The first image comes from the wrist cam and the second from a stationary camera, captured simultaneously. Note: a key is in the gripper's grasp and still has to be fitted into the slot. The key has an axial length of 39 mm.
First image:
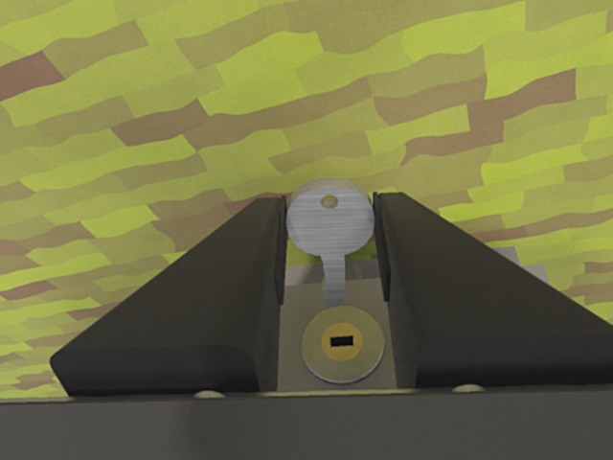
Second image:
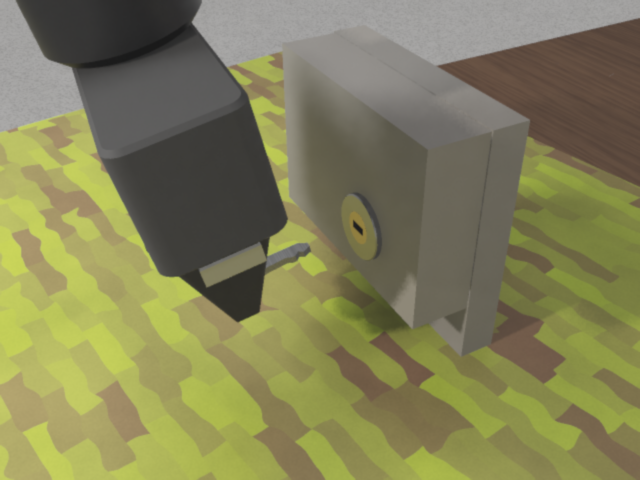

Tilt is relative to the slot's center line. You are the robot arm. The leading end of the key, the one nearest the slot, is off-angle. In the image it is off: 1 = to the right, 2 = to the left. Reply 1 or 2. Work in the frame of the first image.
2
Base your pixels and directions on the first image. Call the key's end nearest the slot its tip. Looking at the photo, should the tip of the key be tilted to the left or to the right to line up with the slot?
To the right.
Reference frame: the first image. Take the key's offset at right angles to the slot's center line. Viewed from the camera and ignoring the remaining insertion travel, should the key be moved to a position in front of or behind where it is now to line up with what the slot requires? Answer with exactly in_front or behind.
in_front
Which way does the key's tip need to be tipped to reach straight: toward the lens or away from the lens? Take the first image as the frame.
Away from the lens, by 12°.
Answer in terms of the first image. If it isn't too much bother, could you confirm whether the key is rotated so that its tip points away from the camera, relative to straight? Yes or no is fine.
No
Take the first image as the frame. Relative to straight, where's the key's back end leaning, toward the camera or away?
It's leaning away from the camera.
